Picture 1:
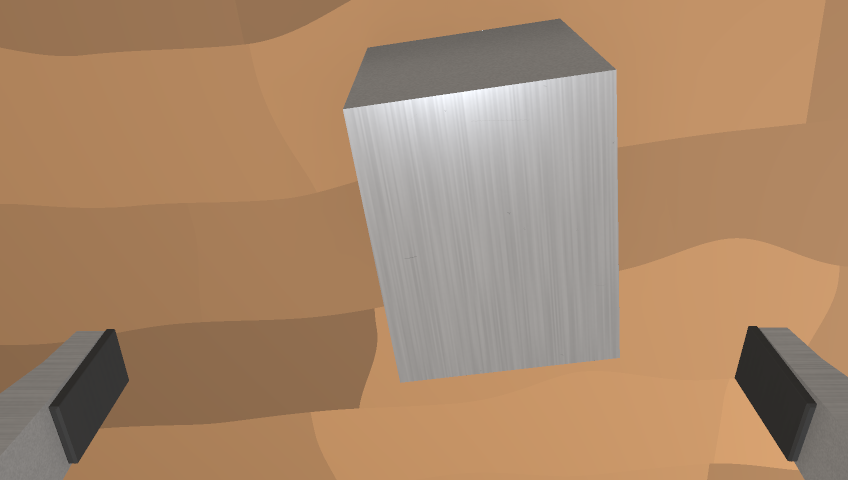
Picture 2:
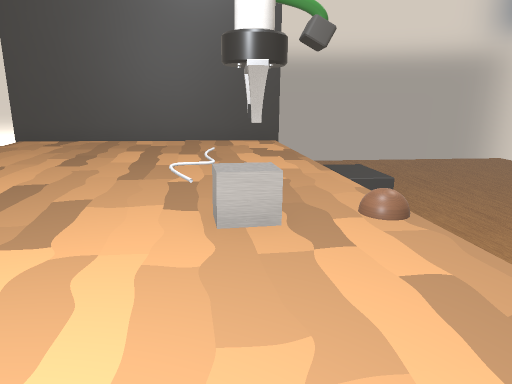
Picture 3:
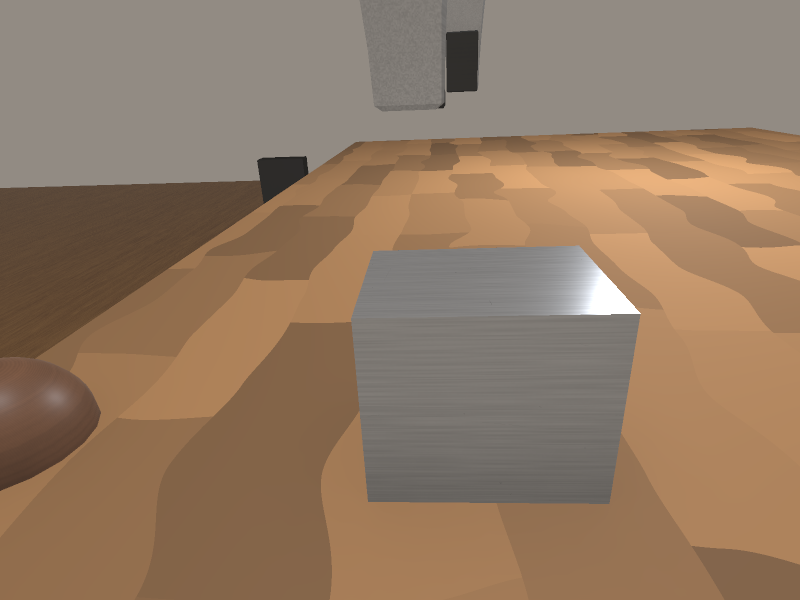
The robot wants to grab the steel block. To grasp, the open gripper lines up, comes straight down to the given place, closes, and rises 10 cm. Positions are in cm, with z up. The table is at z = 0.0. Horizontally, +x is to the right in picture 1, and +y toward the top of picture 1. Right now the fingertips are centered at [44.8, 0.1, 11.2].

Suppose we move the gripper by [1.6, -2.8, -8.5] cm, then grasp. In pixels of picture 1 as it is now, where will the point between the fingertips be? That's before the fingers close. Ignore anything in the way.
[485, 246]

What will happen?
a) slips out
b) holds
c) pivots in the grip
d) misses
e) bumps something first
c

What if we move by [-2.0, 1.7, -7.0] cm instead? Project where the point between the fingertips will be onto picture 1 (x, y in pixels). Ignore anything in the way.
[341, 106]

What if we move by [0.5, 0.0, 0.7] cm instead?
[464, 384]

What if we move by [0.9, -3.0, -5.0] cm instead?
[468, 324]

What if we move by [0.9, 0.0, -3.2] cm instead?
[477, 249]
